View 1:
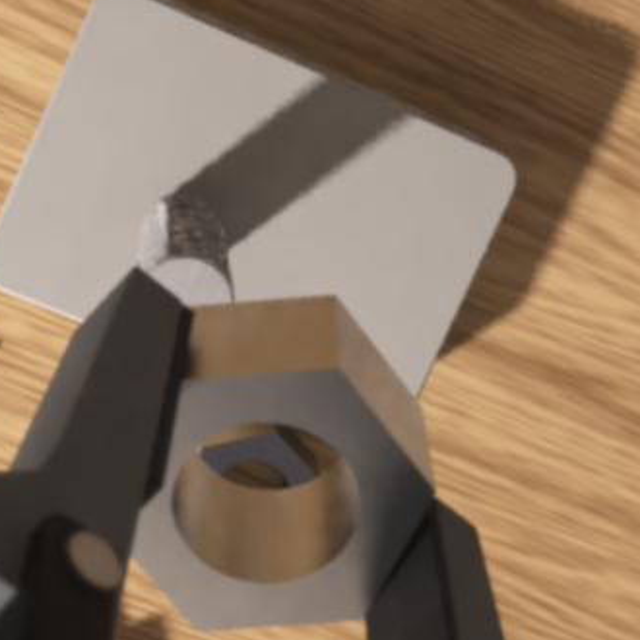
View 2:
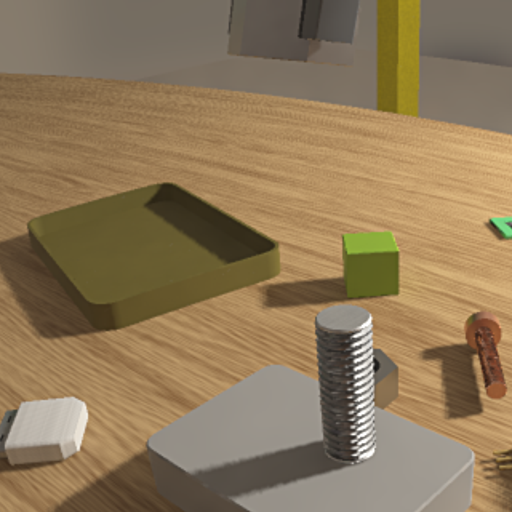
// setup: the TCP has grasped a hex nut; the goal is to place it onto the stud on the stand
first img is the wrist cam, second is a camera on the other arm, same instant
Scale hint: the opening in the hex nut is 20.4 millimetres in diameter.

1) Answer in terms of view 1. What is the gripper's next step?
Swing the hex nut's tail end 6.6° right and 10.0° closer to the camera, pivoting on its leading end. Move the hex nut 11.0 mm left and 11.1 mm farther from the camera. Then slide it straight on.
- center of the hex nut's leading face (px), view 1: (269, 418)
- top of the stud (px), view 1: (184, 304)
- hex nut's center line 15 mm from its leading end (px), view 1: (266, 493)
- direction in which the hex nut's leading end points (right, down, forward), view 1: [0.00, -0.30, 0.95]
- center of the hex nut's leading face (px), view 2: (288, 59)
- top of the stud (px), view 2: (343, 316)
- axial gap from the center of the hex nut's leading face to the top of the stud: 87.9 mm
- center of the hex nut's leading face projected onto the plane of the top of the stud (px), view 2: (303, 330)
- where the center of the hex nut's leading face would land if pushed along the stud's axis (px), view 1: (235, 242)
